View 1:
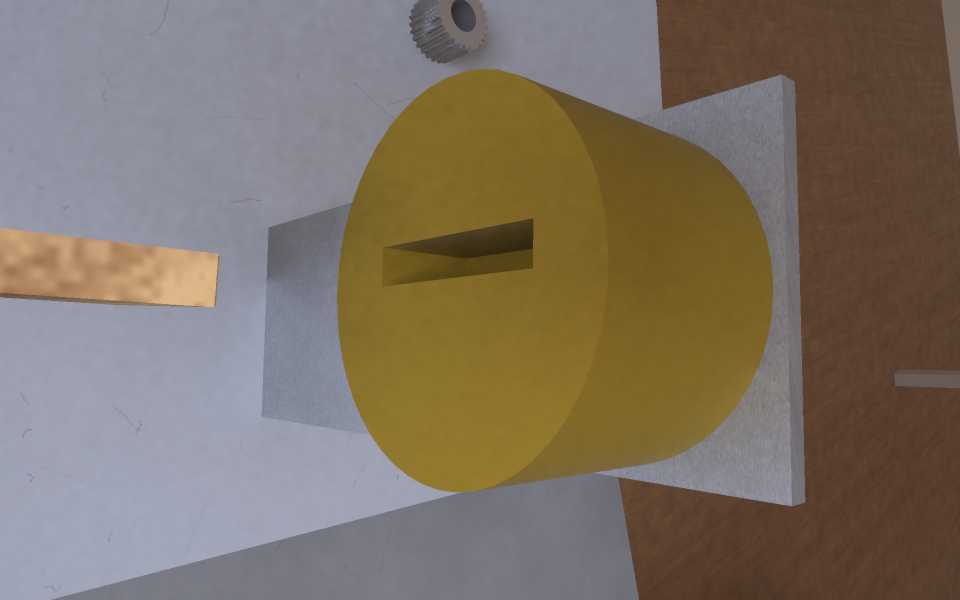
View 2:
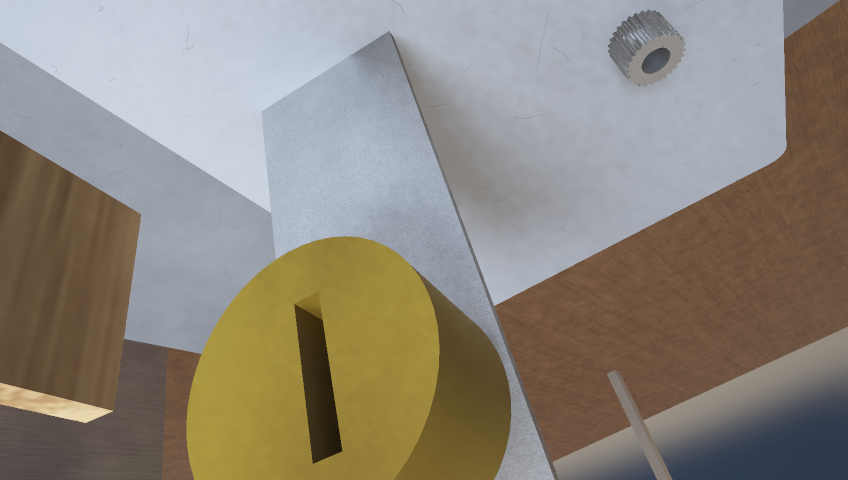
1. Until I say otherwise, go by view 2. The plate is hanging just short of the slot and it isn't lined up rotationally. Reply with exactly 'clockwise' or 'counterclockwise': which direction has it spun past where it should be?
clockwise
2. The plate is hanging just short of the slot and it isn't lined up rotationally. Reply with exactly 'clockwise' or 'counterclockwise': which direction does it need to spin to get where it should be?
counterclockwise
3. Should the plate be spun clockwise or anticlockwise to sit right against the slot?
anticlockwise
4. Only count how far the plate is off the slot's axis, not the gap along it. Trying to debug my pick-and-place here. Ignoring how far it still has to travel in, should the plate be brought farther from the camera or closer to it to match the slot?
Closer
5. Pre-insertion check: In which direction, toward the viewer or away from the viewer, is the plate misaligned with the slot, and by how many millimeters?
Away from the viewer, 6.5 mm
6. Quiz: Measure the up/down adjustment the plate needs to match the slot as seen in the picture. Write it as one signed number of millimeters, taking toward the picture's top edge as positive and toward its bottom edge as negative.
+3.5 mm
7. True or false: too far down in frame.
True
